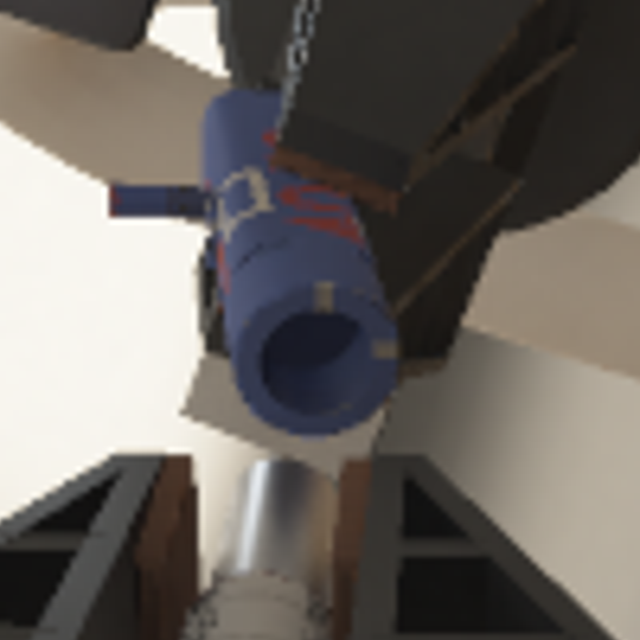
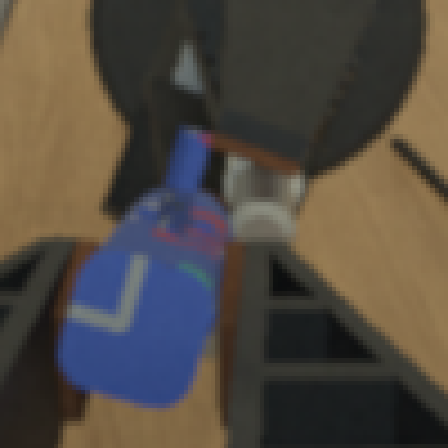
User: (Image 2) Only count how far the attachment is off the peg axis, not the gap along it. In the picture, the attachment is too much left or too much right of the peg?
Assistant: Too much left
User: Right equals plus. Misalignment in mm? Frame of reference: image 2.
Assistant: -8.7 mm
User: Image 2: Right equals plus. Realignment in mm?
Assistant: 8.7 mm
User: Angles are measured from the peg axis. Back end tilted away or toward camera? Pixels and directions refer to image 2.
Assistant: toward
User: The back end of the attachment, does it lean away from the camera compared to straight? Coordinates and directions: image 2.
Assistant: No
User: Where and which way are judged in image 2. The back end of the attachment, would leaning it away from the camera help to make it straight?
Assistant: Yes
